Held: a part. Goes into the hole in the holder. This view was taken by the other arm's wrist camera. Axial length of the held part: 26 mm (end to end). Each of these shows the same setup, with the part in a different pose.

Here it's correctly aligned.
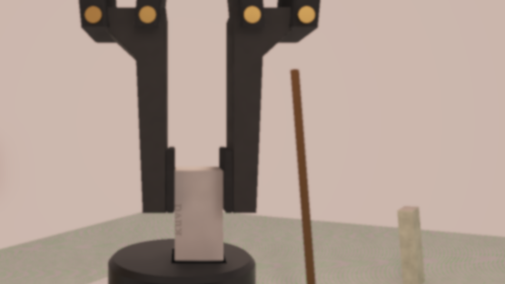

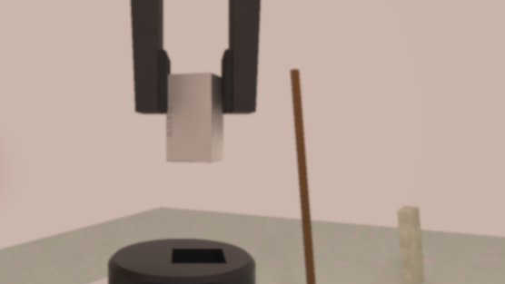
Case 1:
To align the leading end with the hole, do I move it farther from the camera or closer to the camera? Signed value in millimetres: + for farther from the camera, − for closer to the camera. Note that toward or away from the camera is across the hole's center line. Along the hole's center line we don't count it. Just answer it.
-1.5
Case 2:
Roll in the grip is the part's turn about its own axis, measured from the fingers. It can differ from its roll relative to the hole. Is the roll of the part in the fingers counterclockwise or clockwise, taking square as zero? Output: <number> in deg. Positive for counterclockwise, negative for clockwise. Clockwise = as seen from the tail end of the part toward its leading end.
-17.3
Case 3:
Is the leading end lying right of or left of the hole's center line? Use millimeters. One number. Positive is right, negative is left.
-0.7
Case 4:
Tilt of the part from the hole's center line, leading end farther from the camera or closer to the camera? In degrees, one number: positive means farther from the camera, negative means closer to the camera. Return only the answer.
0.0
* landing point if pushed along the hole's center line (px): (195, 254)
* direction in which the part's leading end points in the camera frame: [0.00, 1.00, -0.02]

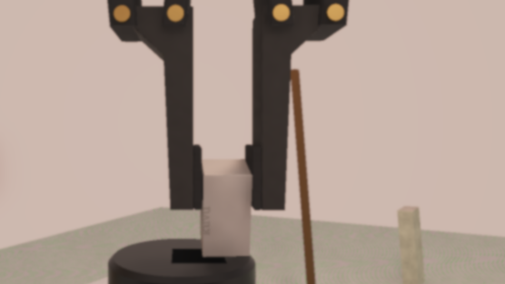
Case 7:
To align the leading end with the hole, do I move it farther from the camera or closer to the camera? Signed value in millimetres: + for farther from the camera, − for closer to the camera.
-5.3
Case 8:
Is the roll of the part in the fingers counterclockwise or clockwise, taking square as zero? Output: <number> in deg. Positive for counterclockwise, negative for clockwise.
2.0
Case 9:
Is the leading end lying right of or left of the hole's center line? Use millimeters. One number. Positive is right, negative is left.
8.0
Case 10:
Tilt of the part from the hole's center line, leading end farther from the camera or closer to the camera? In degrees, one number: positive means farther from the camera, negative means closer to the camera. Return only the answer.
15.6
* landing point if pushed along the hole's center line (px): (223, 251)
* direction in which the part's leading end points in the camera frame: [0.01, 0.97, 0.25]

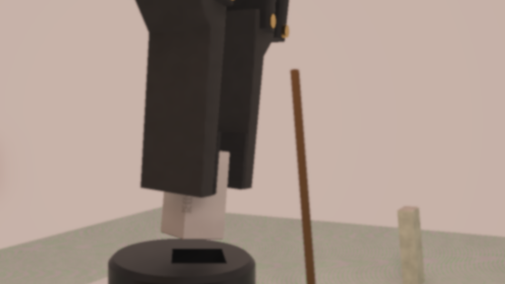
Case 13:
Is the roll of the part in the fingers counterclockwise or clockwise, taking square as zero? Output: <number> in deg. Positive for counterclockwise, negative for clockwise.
-29.6
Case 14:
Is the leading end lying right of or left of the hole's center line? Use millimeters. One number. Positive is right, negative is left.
-2.0
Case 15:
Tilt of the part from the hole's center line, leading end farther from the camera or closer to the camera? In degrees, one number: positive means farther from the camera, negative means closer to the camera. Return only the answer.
-6.0
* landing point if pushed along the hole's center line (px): (191, 255)
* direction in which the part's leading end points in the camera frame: [-0.08, 0.99, -0.12]

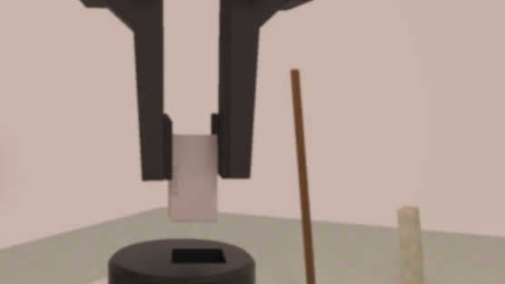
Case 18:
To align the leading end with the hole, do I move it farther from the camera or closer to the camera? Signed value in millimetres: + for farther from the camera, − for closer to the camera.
-4.5
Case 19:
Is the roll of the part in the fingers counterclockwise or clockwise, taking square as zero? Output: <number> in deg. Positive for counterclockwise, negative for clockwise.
0.3
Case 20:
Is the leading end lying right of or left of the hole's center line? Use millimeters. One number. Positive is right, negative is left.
-2.0
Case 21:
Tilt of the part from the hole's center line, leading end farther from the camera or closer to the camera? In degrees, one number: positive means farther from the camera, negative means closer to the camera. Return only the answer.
-6.2
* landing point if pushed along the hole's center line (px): (191, 251)
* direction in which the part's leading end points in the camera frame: [-0.01, 0.99, -0.12]

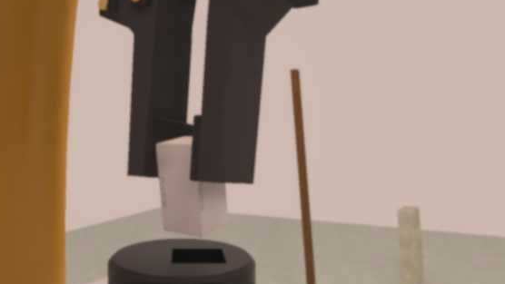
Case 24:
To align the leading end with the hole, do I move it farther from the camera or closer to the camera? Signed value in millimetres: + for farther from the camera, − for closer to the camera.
1.6
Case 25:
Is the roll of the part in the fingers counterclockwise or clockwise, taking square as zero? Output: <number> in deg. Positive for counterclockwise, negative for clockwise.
-0.1
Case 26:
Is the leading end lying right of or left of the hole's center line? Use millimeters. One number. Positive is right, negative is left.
-0.6
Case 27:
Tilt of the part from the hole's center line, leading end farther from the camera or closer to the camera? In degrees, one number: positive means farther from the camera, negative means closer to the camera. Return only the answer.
6.9
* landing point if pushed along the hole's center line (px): (196, 257)
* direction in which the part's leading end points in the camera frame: [0.08, 0.99, 0.10]

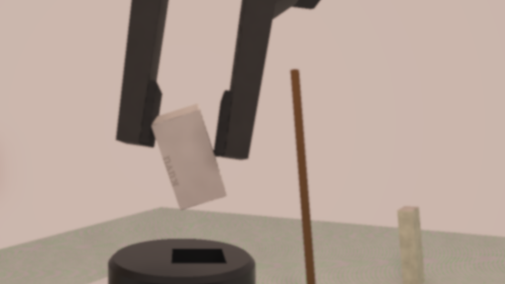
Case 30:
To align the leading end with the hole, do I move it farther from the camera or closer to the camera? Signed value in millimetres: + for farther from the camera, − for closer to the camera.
1.9
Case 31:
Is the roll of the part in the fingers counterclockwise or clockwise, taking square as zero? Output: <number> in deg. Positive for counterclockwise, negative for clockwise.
3.8
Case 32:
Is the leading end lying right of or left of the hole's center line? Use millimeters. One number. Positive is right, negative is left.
1.5
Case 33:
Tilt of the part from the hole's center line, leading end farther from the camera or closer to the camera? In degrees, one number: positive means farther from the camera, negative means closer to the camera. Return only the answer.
11.4
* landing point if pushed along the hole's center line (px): (202, 257)
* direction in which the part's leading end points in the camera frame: [0.31, 0.94, 0.16]

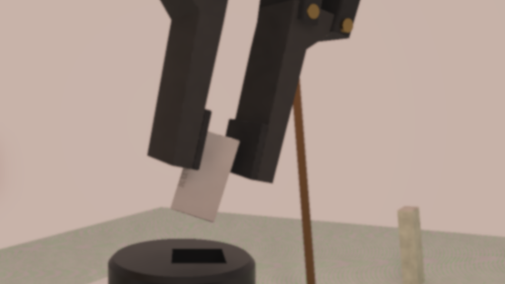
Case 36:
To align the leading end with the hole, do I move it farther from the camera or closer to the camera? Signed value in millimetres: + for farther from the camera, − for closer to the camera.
-7.1
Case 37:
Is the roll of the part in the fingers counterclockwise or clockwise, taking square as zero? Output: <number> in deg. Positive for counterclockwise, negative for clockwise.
-28.6
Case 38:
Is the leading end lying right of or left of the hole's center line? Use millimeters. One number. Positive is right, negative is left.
-1.8
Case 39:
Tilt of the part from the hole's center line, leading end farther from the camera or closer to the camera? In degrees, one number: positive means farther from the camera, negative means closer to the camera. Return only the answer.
0.1
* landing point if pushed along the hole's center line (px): (192, 249)
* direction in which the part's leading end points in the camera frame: [-0.30, 0.95, 0.00]
